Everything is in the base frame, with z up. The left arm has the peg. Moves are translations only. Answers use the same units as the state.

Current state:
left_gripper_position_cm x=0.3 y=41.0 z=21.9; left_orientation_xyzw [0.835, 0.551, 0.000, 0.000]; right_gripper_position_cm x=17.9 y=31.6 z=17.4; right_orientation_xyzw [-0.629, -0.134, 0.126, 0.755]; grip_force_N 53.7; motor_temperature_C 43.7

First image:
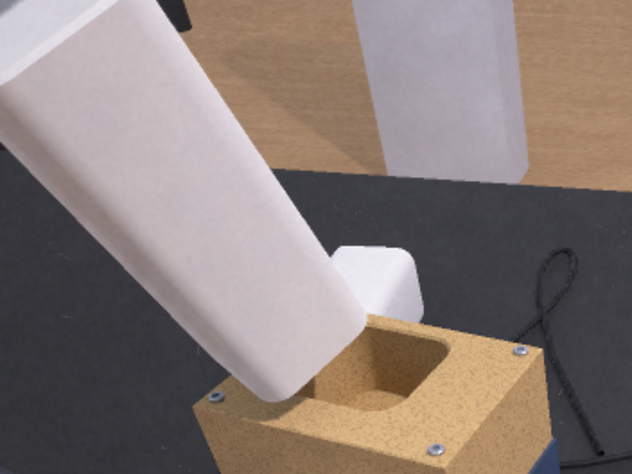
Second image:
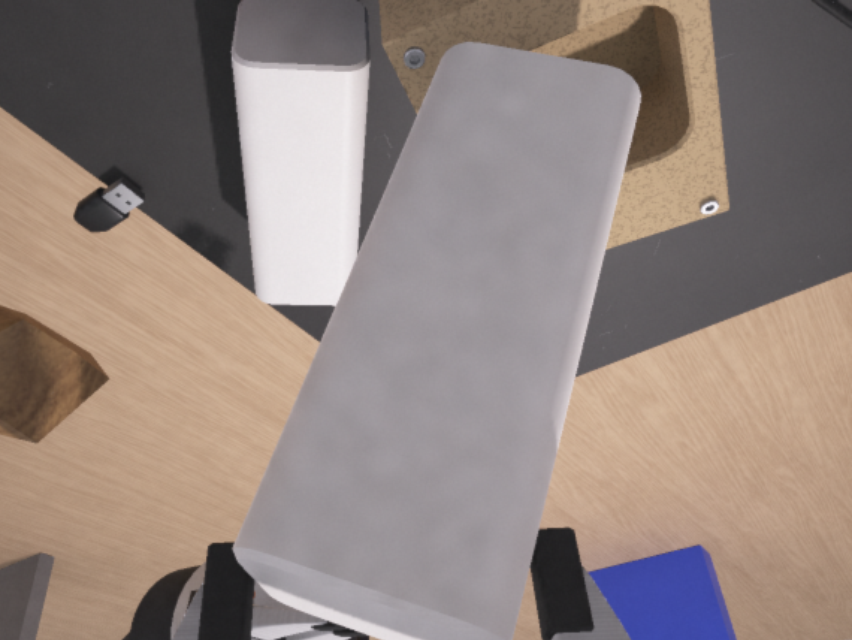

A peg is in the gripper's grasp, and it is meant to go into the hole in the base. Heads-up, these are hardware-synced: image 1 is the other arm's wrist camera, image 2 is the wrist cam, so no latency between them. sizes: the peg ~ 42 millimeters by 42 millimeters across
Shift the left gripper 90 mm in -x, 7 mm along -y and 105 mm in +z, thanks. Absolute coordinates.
x=-8.7 y=40.3 z=32.4

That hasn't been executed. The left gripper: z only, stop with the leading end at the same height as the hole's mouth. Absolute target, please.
x=0.3 y=41.0 z=20.3
